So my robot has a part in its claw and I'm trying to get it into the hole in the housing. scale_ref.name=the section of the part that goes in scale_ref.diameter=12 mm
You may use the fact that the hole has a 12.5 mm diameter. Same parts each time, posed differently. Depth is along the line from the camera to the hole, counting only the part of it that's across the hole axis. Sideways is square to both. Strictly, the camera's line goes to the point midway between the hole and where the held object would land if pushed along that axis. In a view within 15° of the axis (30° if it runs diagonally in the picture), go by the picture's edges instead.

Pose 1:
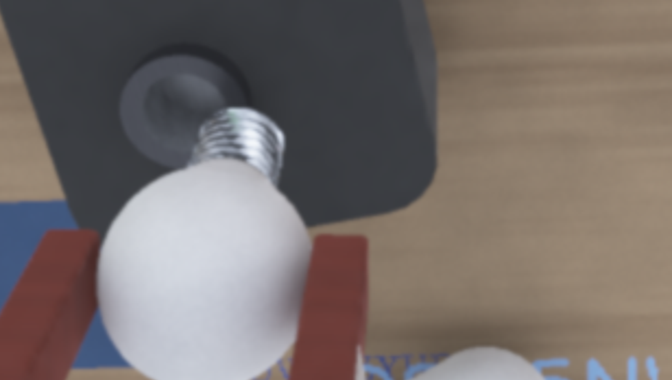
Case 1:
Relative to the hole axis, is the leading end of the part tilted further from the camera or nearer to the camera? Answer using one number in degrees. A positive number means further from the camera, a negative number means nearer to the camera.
-5
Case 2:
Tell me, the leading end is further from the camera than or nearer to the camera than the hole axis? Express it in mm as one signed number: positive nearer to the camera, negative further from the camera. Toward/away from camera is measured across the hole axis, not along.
3.2
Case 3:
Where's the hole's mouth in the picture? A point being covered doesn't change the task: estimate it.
[184, 113]
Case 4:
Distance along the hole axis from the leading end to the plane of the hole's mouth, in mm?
8.1 mm

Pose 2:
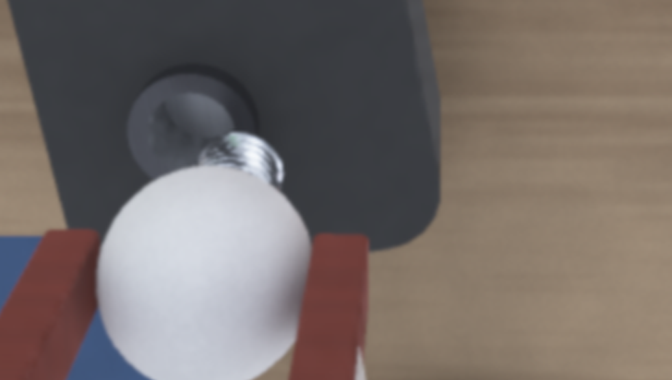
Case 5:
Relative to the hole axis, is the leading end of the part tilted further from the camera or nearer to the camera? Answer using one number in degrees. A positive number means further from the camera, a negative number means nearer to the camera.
0
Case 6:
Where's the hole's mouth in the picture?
[191, 134]
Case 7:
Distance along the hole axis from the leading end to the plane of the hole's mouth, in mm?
7.4 mm

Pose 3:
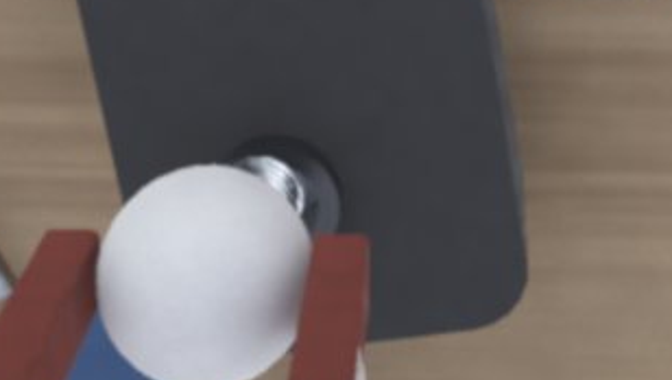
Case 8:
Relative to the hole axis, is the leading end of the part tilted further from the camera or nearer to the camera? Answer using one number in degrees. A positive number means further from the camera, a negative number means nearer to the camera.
3
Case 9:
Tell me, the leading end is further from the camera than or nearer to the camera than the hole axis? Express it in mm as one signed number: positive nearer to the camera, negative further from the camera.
2.1
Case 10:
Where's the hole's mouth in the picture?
[274, 206]
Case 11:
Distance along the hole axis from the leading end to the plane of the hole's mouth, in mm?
2.4 mm

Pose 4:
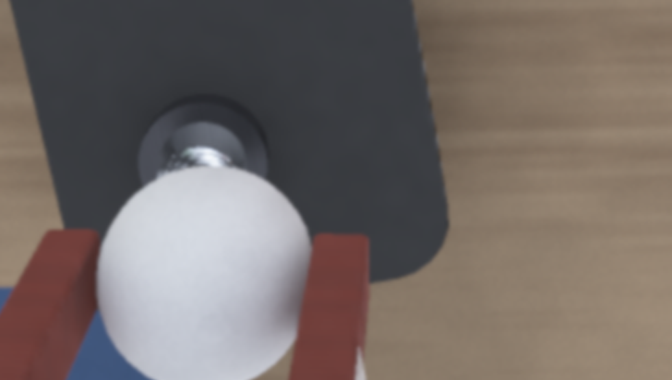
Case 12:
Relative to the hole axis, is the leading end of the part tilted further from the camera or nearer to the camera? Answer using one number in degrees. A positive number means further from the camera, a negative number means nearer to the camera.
3
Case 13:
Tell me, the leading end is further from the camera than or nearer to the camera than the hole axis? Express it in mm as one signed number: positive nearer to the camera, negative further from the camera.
0.1
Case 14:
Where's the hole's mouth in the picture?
[202, 164]
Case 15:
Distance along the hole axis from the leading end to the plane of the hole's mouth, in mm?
7.8 mm

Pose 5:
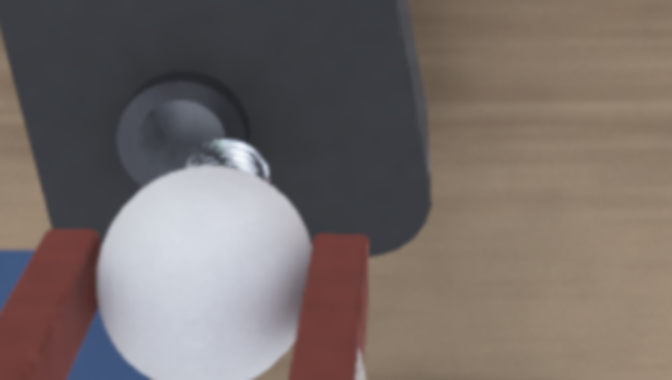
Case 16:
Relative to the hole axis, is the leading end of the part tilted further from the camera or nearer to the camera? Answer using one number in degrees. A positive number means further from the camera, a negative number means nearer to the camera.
2
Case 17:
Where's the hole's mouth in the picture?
[181, 141]
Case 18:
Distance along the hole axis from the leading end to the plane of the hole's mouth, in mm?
6.6 mm

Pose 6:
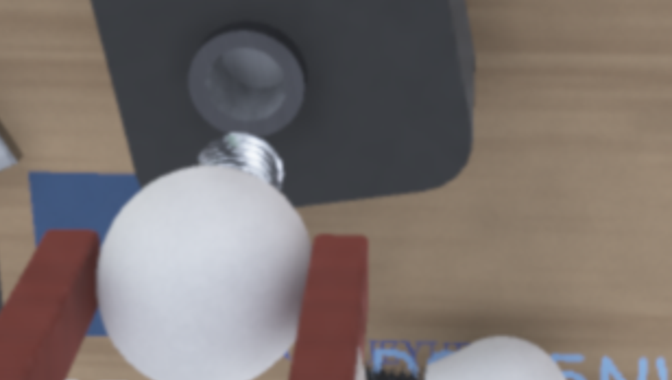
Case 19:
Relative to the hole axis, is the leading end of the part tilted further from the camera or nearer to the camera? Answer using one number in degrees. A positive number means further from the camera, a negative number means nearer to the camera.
3
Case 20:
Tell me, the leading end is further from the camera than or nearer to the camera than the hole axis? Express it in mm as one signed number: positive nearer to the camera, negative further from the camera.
1.6
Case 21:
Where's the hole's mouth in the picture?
[246, 84]
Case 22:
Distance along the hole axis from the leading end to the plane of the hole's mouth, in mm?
27.1 mm
